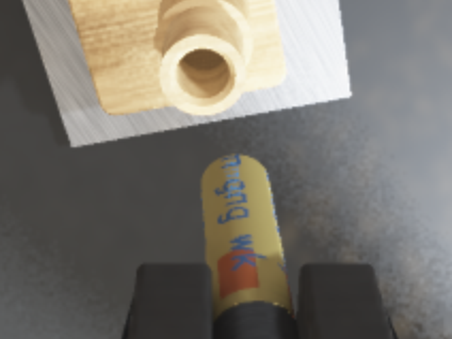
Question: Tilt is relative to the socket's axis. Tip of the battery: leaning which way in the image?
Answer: Left
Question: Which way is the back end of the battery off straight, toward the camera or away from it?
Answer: Away from the camera, by 2°.
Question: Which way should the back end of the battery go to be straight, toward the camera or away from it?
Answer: Toward the camera, by 2°.
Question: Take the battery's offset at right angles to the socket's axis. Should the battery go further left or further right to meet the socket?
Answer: left
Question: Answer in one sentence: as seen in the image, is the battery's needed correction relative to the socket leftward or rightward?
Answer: Its needed correction is leftward.
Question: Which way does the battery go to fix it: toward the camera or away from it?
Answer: Away from the camera, 1.9 mm.
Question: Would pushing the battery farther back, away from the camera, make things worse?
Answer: No
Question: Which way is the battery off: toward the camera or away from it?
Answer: Toward the camera, 1.9 mm.
